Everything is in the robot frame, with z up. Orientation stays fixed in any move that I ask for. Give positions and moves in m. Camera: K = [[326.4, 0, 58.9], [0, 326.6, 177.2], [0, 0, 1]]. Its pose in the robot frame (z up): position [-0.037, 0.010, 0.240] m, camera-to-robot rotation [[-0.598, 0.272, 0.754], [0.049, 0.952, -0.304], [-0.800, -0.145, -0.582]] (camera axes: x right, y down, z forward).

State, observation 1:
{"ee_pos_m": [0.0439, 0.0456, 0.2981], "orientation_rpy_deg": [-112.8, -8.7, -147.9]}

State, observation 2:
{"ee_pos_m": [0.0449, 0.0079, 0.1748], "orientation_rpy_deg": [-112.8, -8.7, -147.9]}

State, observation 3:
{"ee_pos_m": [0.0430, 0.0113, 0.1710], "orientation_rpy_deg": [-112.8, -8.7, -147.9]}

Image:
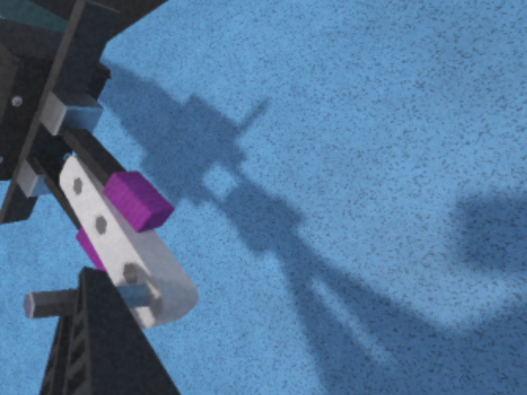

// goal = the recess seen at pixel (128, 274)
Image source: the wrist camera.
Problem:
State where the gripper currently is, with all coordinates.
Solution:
[0.0430, 0.0113, 0.1710]

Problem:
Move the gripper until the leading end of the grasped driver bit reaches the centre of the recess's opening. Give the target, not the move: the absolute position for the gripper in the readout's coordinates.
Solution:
[0.0494, 0.0045, 0.1703]

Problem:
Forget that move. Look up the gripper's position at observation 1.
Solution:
[0.0439, 0.0456, 0.2981]

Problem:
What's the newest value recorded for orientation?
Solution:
[-112.8, -8.7, -147.9]
